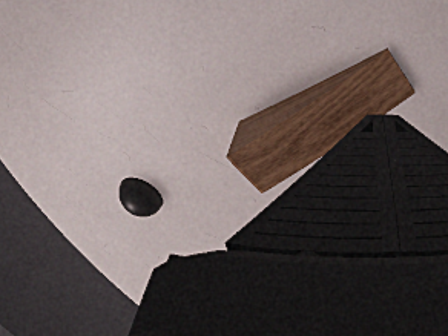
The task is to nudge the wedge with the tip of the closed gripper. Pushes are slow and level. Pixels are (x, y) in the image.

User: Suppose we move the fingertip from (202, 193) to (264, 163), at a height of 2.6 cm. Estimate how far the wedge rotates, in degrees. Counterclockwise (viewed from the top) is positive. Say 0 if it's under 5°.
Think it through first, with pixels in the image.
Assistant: In the image, it goes mostly right.
The center of mass is at (301, 129). Projected to the push's height, it's at (298, 145).
The push's line passes through the center of mass.
Pushing right, through the center of mass, slides it with almost no turn.
Answer: 0
